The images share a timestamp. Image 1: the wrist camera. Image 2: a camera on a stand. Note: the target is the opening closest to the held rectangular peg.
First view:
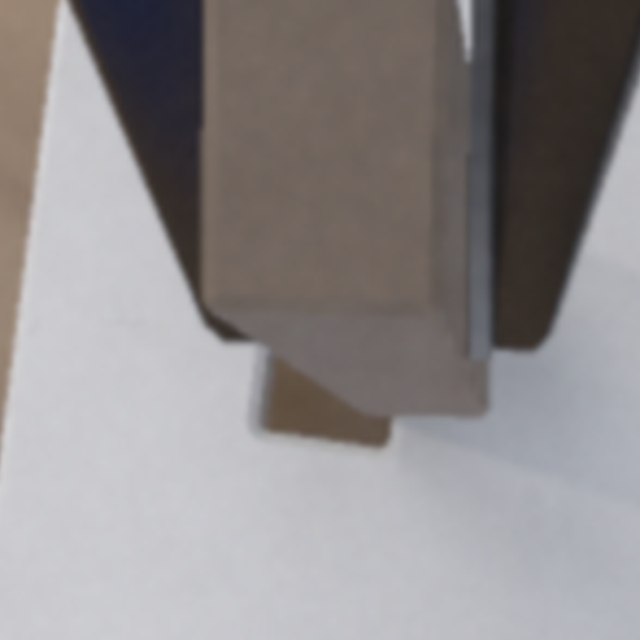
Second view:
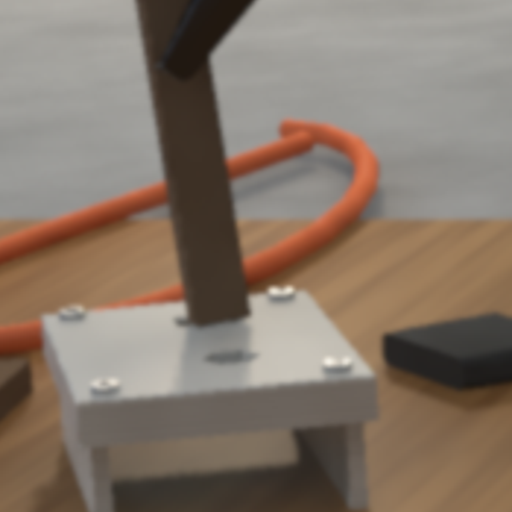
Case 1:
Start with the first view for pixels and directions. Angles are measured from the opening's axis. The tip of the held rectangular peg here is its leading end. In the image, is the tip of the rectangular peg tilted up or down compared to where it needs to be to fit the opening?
up
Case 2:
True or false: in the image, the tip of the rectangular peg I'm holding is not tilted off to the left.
True
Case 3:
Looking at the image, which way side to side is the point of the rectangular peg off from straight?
Right
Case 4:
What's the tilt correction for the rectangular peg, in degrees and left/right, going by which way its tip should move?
2.0° left
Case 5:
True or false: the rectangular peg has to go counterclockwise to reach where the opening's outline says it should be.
False.
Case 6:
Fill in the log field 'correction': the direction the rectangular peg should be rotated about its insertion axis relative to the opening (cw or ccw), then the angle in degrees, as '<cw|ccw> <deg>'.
cw 6.7
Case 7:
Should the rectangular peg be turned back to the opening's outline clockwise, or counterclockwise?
clockwise
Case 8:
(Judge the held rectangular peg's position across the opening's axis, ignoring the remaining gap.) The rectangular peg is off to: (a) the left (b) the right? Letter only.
b
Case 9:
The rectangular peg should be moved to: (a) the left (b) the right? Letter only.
a
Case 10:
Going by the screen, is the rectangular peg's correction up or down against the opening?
The correction is down on the screen.
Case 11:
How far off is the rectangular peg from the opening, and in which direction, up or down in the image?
1 mm up
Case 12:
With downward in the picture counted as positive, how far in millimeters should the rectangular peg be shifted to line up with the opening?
+1 mm
